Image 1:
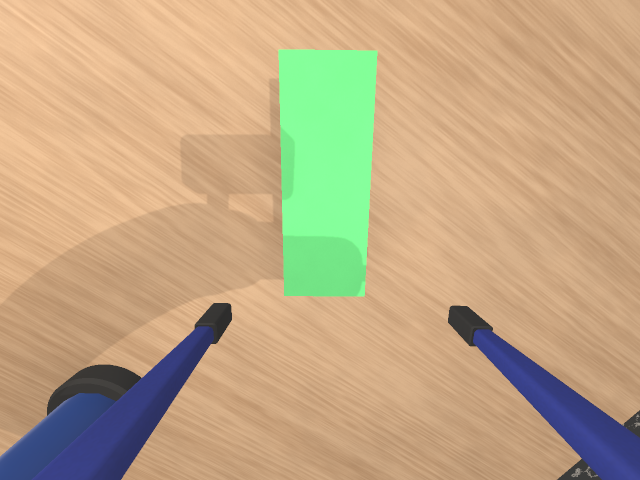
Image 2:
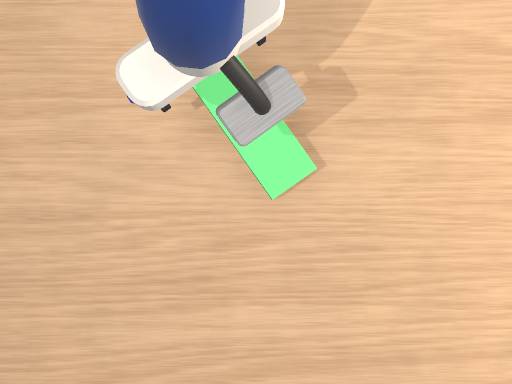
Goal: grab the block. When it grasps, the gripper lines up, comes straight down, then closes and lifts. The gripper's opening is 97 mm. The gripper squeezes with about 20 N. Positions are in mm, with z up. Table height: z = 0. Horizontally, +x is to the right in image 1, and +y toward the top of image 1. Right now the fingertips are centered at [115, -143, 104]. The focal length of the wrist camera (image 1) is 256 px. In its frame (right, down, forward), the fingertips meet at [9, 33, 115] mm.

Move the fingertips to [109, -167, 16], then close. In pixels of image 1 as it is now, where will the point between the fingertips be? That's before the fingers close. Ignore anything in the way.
[323, 285]

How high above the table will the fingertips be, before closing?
16 mm

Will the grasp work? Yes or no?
No

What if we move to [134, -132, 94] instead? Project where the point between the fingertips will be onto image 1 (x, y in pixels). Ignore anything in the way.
[377, 282]

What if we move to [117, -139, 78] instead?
[339, 283]

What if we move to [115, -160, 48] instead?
[333, 295]

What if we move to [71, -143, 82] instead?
[253, 292]
